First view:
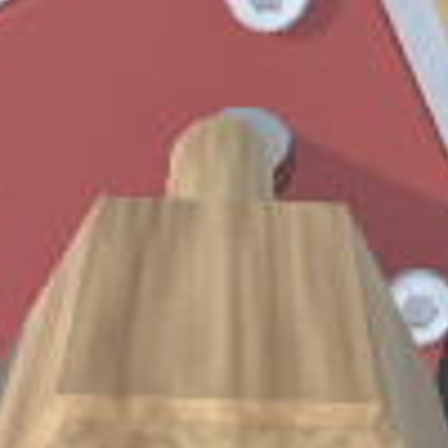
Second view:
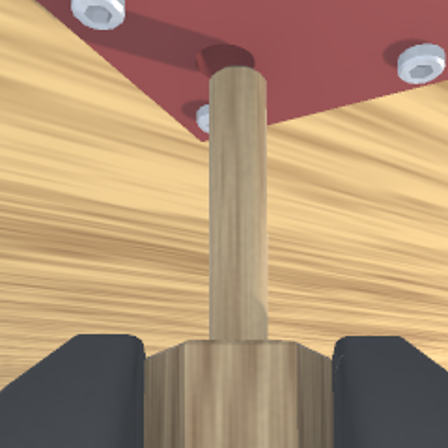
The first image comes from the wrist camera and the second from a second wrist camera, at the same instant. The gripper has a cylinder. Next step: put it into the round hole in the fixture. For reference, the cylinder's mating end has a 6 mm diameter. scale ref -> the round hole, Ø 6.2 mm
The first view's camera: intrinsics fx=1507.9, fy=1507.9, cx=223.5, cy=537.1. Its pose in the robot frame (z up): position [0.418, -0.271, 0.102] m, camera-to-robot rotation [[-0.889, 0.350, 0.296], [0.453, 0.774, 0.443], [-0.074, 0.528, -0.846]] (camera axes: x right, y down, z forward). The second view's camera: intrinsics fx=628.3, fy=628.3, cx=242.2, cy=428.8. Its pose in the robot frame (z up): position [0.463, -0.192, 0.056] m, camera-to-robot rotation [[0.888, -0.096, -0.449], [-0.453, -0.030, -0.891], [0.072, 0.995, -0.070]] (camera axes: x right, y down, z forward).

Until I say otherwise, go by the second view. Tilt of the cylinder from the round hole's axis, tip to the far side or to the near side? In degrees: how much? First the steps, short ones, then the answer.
Tip at [237, 80]
30 mm back along its center line: [238, 367]
If it were straight, that would be at [236, 369]
The difference has a component of 1.7 px to the near side
At about 1.28 px/mm, that's 1.7 / 1.28 = 1.3 mm
Its tail end leans asin(1.3 / 30) = 2° that way, so its tip points to the far side
Answer: Far side, 2 degrees
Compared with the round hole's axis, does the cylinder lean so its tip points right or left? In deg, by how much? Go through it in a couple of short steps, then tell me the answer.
Tip at [237, 80]
30 mm back along its center line: [238, 367]
If it were straight, that would be at [236, 369]
The difference has a component of 2.4 px right
At about 9.91 px/mm, that's 2.4 / 9.91 = 0.2 mm
Its tail end leans asin(0.2 / 30) = 0° that way
Answer: 0 degrees
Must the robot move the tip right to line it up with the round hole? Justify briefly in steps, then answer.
Tip at [237, 80], round hole at [225, 63]
Gap along the axis ≈ 1.6 mm
Pushed straight in, it lands at [237, 64]
Its miss has a component of 12.6 px right
Scale that way ≈ 9.68 px/mm
Offset = 12.6 / 9.68 = 1.3 mm
Answer: No
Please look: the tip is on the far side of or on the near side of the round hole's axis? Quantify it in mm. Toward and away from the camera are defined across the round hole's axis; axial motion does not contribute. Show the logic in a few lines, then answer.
The second view: tip at [237, 80], round hole at [225, 63]
The first view: tip at [221, 163], round hole at [243, 159]
Let g be the gap along the axis, d the offset away from the second view's camera, and s the offset to the right in the second view
s ≈ 1.3 mm
In the second view it looks 1.5 mm out along the axis: 0.85 g + 0.53 d - 0.01 s = 1.5
In the first view it looks 0.2 mm out along the axis: 0.27 g - 0.96 d - 0.08 s = 0.2
Solving: g = 1.7 mm, d = 0.2 mm
Answer: Far side, 0.2 mm
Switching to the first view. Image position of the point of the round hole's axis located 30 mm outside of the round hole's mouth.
[253, 355]
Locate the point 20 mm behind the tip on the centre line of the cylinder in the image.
[218, 300]
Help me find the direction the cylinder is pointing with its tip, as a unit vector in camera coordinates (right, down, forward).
[0.01, -0.53, 0.85]
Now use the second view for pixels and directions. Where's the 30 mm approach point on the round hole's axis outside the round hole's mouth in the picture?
[223, 352]
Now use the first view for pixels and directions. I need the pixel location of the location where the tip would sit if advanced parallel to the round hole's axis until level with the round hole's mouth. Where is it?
[221, 155]
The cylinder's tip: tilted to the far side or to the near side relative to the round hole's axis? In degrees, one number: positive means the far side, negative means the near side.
-3
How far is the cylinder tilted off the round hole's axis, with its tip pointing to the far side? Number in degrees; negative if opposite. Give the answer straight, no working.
-3
